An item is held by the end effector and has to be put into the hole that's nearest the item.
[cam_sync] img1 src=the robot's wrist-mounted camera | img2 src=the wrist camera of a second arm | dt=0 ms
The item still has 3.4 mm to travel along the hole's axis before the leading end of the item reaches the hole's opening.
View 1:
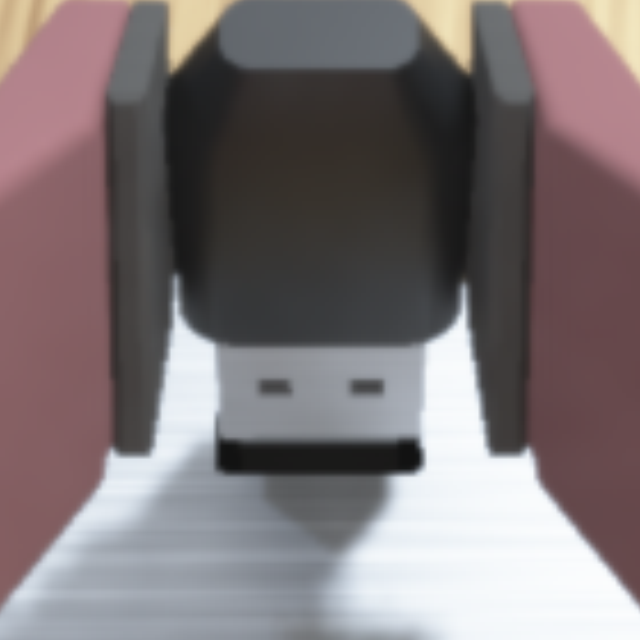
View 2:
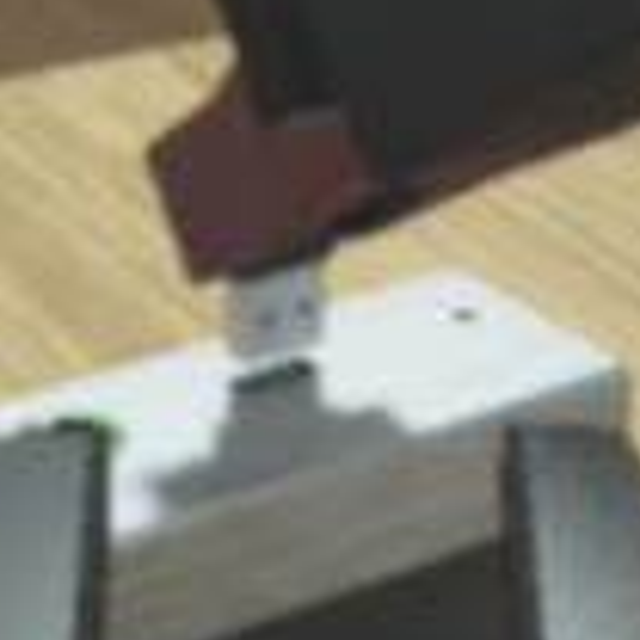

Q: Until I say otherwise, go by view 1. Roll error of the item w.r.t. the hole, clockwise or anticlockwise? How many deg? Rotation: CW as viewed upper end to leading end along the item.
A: 0.0 deg
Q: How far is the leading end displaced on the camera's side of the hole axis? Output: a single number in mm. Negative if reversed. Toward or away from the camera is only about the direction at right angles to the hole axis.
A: 0.0
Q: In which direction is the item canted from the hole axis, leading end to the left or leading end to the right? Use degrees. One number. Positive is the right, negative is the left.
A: 0.2
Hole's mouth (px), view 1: (319, 437)
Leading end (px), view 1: (321, 407)
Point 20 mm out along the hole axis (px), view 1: (319, 243)
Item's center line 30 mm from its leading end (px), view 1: (319, 87)
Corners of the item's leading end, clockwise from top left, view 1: (221, 375), (420, 375), (422, 439), (219, 439)
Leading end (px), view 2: (275, 349)
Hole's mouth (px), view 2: (274, 374)
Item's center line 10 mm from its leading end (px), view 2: (275, 276)
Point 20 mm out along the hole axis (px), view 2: (274, 227)
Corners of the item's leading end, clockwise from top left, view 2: (225, 355), (304, 330), (325, 343), (245, 368)
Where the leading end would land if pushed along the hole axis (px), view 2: (275, 374)
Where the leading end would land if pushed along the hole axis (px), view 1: (320, 437)
